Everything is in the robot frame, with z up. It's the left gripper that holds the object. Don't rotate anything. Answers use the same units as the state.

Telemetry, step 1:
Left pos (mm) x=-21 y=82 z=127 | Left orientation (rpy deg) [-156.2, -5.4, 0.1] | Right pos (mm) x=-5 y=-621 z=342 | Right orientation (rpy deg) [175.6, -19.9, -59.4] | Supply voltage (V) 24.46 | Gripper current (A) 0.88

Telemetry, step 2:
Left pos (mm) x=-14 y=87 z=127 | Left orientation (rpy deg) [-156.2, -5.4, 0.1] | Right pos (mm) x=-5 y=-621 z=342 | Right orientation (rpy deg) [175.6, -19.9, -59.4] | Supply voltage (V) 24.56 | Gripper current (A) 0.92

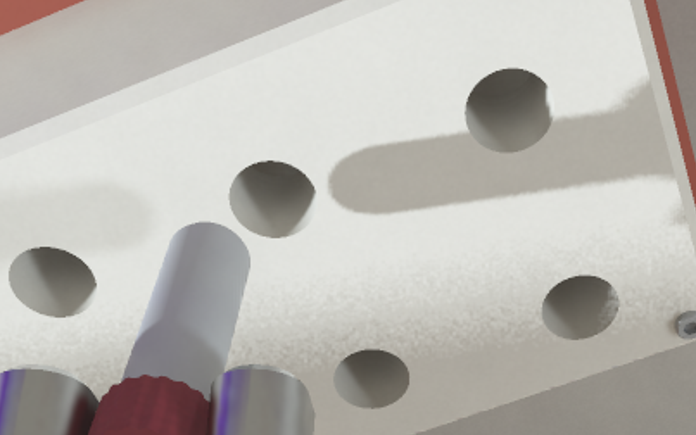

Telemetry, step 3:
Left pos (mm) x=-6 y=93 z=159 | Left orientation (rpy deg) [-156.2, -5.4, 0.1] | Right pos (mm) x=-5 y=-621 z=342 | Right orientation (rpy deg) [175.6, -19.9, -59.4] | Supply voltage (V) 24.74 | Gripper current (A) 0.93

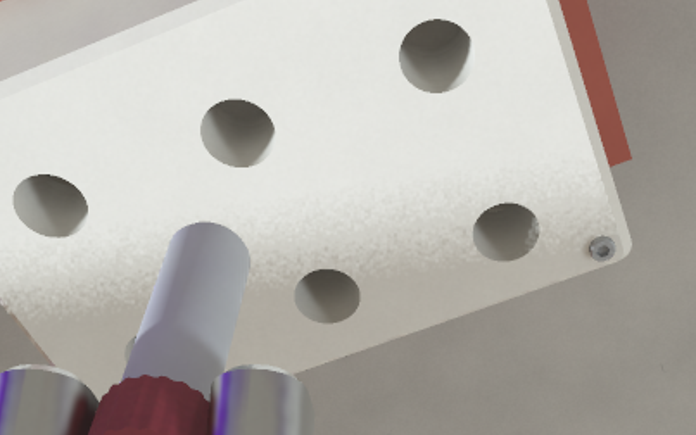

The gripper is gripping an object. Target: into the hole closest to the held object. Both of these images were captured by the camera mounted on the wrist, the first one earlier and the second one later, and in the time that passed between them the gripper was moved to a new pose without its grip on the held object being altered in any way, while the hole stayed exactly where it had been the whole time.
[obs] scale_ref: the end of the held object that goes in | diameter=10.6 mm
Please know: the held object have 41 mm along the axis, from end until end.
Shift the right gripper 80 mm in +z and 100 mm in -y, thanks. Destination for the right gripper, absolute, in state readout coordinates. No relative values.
x=-5 y=-721 z=422
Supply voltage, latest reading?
24.74 V
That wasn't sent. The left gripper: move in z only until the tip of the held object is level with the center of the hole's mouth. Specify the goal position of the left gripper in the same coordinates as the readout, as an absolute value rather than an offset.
x=-6 y=93 z=114
